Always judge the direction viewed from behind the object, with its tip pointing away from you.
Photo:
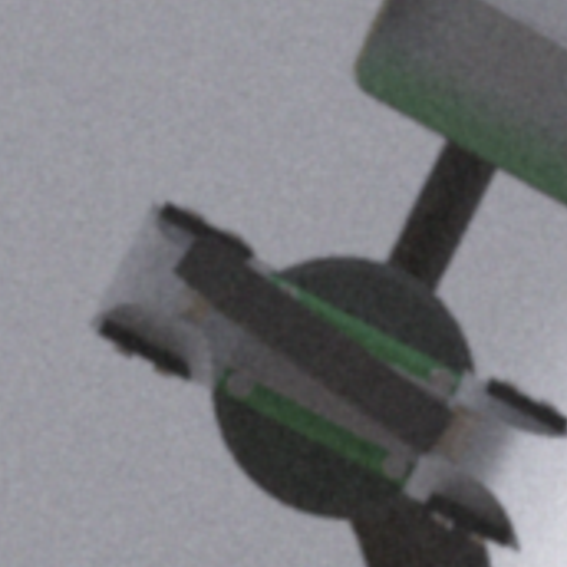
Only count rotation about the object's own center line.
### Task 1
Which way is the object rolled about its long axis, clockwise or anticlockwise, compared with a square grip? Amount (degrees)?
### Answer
7° anticlockwise
